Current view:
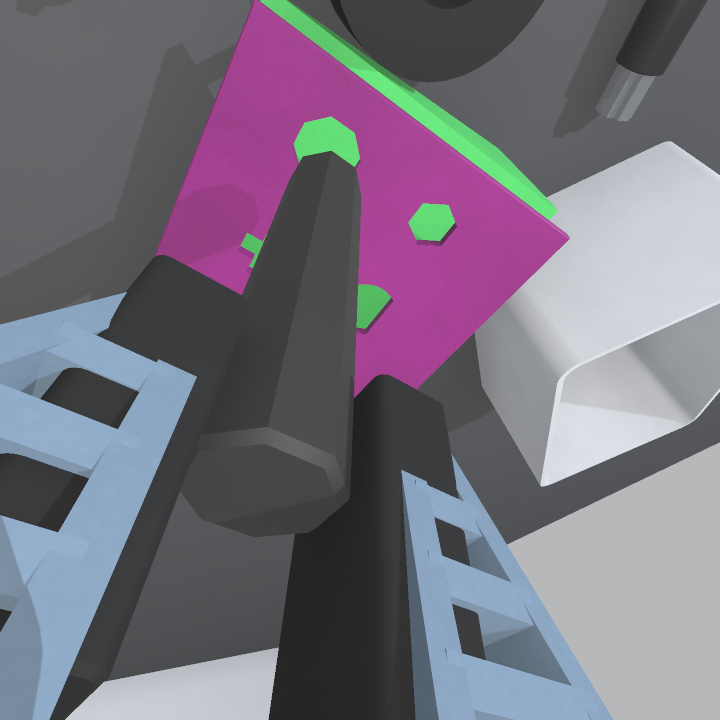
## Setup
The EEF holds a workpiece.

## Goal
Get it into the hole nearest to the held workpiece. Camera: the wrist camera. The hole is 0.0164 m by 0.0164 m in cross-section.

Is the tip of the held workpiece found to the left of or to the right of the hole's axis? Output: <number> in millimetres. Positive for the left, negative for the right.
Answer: -1.9
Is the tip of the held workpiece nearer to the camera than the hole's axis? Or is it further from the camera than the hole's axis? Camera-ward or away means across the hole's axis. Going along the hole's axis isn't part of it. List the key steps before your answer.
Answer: Tip at [325, 187], hole at [326, 154]
Gap along the axis ≈ 12.9 mm
Pushed straight in, it lands at [330, 169]
Its miss has a component of 13.7 px further from the camera
Scale that way ≈ 3.99 px/mm
Offset = 13.7 / 3.99 = 3.4 mm
Final answer: Further
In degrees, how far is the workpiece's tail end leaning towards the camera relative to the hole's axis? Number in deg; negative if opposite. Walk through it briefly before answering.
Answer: If it were straight, the workpiece would be seen about 20° from end-on
It's seen about 19° from end-on
Its tail end leans 20 - 19 = 1° nearer to the camera, so its tip points further from the camera
Final answer: 1
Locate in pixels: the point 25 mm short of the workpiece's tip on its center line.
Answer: [316, 231]
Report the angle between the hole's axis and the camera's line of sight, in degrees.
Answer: 17
